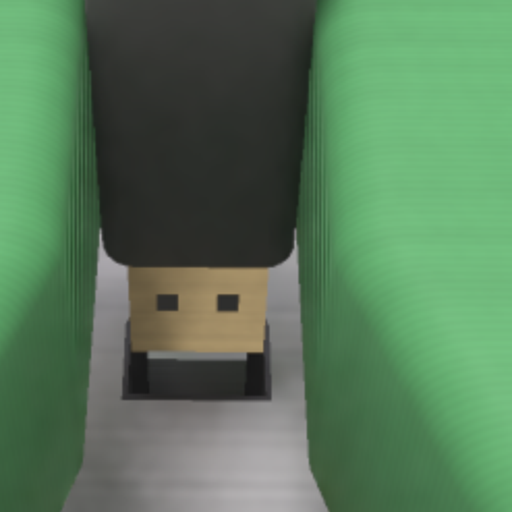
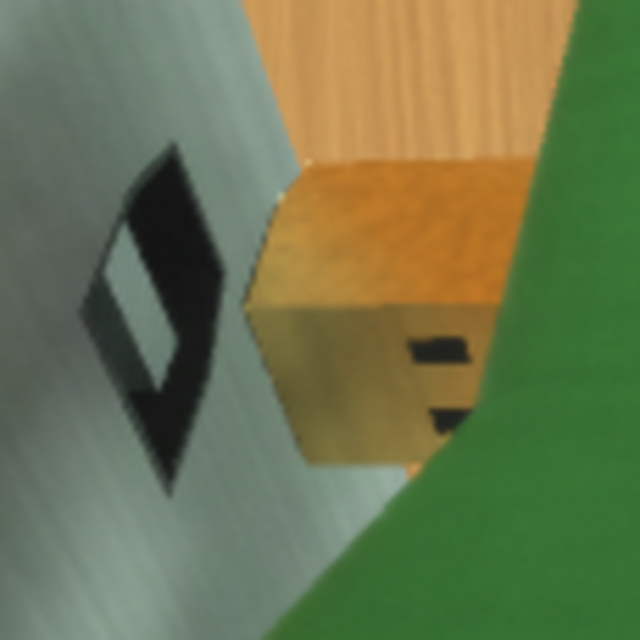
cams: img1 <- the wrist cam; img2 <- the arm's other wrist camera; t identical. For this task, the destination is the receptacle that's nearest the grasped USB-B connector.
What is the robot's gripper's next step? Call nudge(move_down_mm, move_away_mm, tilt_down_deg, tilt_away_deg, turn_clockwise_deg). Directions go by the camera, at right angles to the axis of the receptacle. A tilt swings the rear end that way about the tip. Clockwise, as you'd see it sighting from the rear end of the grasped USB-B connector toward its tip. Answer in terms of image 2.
nudge(0.0, 0.0, 0, 0, 0)
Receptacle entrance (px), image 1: (197, 337)
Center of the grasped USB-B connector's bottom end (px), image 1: (197, 301)
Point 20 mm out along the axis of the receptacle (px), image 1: (199, 147)
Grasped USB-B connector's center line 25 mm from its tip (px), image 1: (200, 31)
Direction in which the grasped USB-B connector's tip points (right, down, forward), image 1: [0.00, 0.74, 0.67]
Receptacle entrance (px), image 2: (164, 304)
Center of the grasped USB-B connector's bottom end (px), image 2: (296, 301)
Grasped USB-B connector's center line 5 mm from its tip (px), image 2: (449, 298)
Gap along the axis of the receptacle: 4.4 mm
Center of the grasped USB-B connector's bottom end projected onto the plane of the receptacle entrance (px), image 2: (164, 304)
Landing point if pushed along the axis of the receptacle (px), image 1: (197, 337)
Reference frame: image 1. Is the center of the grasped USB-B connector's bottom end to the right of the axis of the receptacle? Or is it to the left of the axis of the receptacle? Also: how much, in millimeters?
0.0 mm
